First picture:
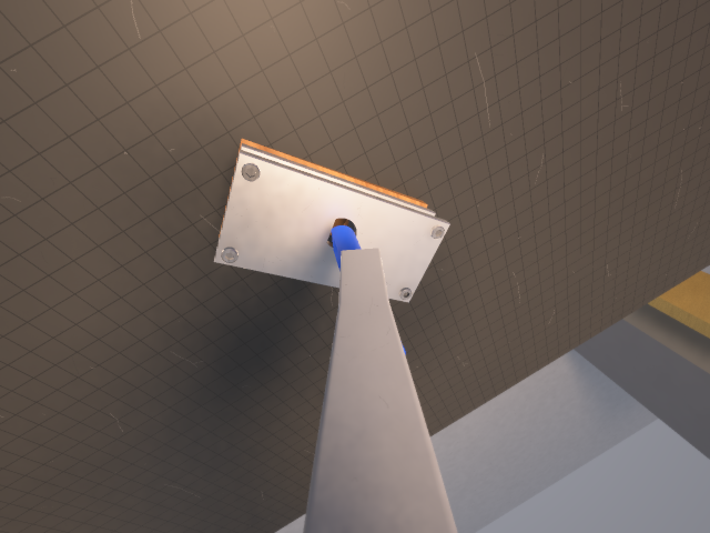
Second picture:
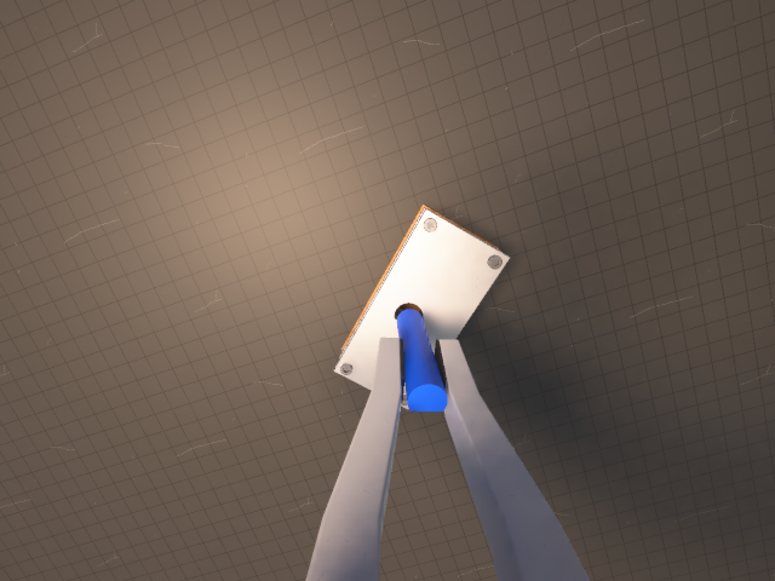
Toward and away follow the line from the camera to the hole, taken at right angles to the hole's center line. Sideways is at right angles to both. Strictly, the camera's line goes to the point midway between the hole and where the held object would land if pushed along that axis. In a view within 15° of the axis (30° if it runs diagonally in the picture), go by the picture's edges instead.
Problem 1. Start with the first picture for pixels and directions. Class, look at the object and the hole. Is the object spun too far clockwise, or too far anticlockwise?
anticlockwise

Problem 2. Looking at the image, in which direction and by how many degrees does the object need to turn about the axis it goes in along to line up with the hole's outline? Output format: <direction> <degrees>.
clockwise 27

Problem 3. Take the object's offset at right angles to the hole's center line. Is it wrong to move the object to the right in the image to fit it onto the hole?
No

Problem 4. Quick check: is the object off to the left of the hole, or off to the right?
It's off to the left.

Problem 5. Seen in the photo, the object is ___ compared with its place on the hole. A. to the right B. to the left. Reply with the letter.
B
